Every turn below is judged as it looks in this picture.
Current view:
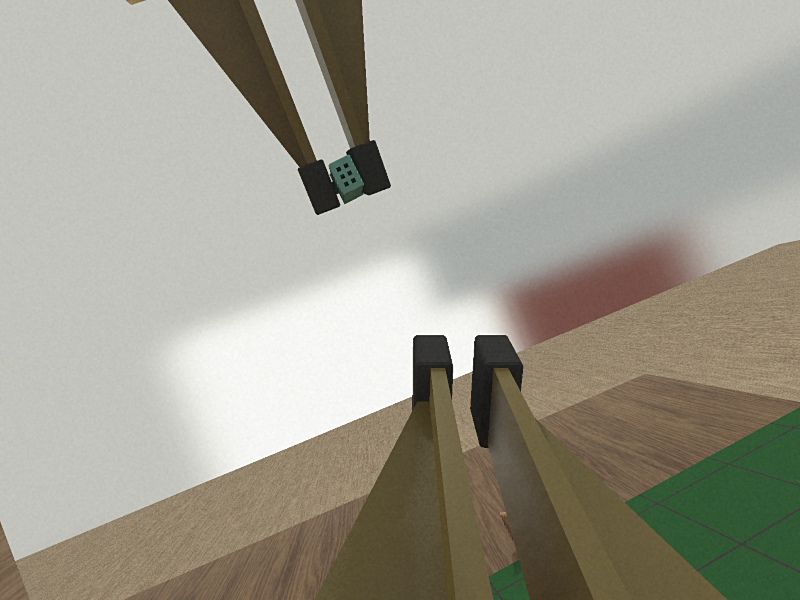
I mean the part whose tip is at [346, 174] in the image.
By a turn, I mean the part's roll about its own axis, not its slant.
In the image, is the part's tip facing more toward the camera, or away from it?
toward
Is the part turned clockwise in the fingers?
no
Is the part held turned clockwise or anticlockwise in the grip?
anticlockwise
